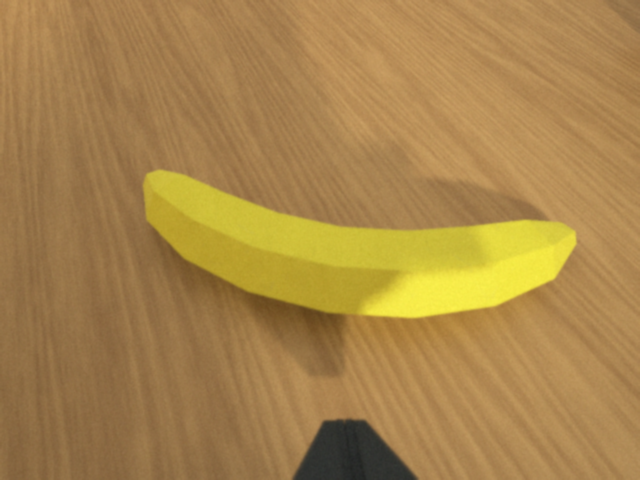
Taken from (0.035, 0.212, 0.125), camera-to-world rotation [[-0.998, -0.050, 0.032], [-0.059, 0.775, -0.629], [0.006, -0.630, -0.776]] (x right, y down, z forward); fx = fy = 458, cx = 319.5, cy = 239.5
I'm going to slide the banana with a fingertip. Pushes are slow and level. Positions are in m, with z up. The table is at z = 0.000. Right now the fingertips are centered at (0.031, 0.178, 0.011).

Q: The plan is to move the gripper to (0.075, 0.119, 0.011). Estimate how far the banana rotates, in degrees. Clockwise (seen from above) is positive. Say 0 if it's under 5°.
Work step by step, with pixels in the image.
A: The push goes from (344, 427) to (211, 230).
In the image, it goes mostly up.
The center of mass is at (339, 251).
The push's line passes left of the center of mass.
Pushing up, left of the center of mass, turns it clockwise.
Answer: 13
